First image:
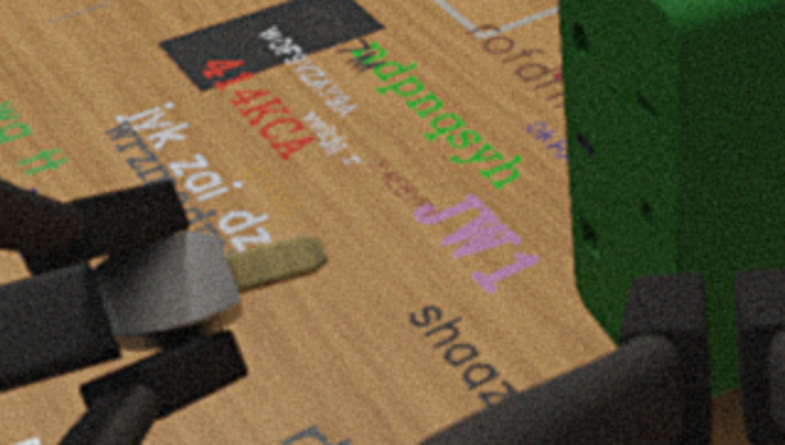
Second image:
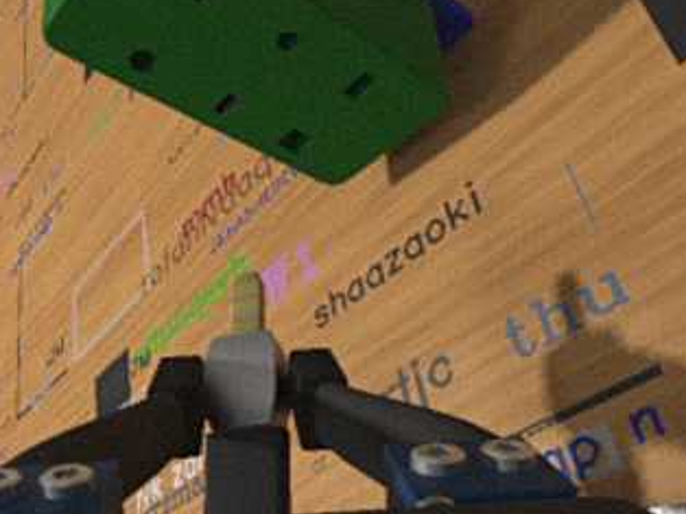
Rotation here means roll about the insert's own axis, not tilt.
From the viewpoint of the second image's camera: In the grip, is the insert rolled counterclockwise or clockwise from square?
Counterclockwise

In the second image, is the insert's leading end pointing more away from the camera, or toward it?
Away

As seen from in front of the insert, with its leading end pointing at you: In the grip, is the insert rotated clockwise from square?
Yes

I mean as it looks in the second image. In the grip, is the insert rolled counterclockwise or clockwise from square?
Counterclockwise
